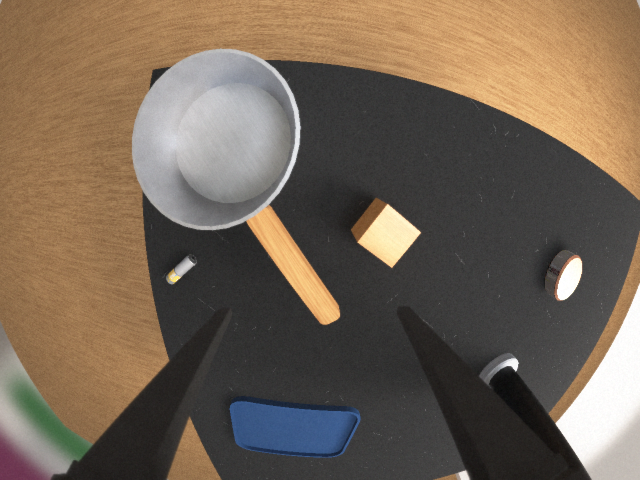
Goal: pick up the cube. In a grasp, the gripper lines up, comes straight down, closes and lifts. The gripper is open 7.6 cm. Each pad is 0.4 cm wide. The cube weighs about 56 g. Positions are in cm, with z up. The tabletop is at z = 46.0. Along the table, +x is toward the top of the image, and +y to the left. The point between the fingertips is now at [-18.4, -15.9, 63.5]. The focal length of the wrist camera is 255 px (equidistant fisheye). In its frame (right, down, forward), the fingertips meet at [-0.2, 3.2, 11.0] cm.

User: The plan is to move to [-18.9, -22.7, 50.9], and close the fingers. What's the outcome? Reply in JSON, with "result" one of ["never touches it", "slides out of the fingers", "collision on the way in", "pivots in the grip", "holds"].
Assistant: {"result": "never touches it"}
